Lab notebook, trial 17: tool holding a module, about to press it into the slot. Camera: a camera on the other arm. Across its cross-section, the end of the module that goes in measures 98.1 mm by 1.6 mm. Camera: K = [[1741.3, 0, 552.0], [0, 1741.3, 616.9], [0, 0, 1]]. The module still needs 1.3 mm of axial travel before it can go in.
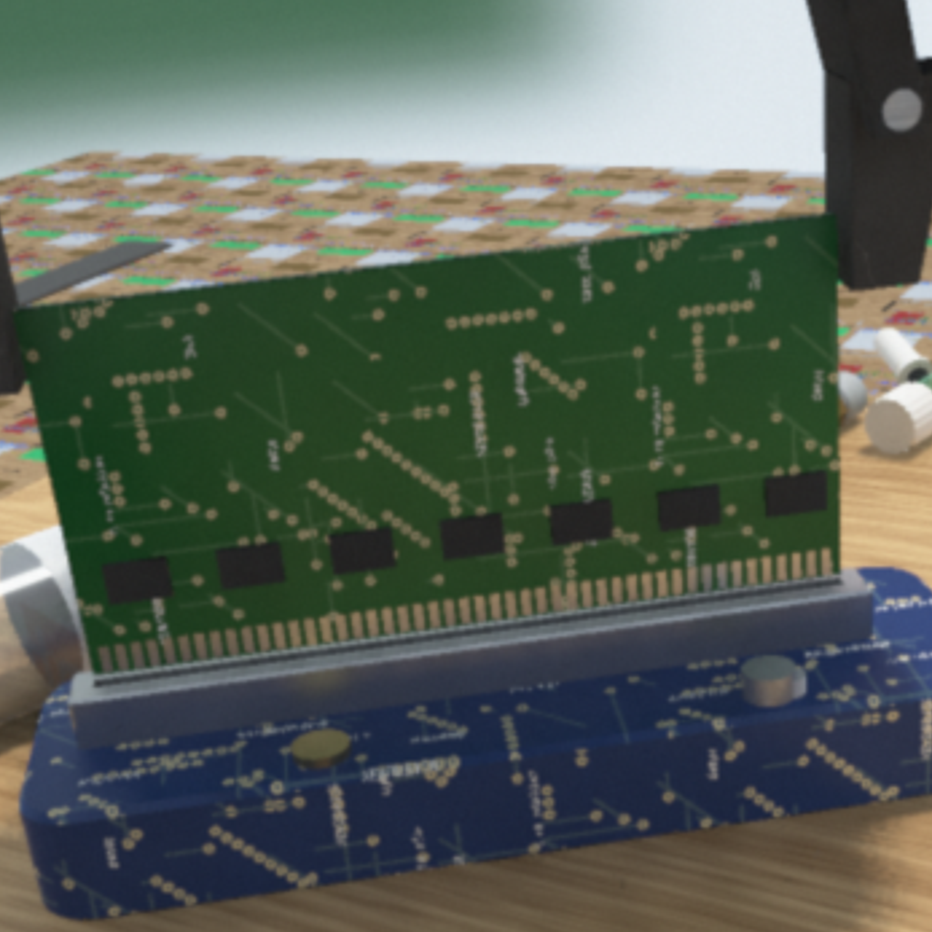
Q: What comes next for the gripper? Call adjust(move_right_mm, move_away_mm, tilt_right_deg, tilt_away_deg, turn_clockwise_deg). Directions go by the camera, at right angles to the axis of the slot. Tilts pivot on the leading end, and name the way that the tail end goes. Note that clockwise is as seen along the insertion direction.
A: adjust(0.0, 0.0, 0, 0, 0)
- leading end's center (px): (474, 622)
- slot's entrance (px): (475, 631)
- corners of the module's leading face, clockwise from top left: (114, 668), (819, 572), (822, 577), (113, 674)
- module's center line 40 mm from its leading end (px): (440, 324)
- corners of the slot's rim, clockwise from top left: (109, 677), (825, 579), (830, 586), (107, 686)
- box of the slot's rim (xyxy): [107, 579, 830, 686]
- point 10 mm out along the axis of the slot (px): (467, 561)
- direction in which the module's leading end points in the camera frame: [0.08, 0.90, 0.43]
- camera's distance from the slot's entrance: 22.8 cm
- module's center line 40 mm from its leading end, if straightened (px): (439, 324)
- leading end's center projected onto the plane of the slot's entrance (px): (475, 631)
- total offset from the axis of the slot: 0.0000 m
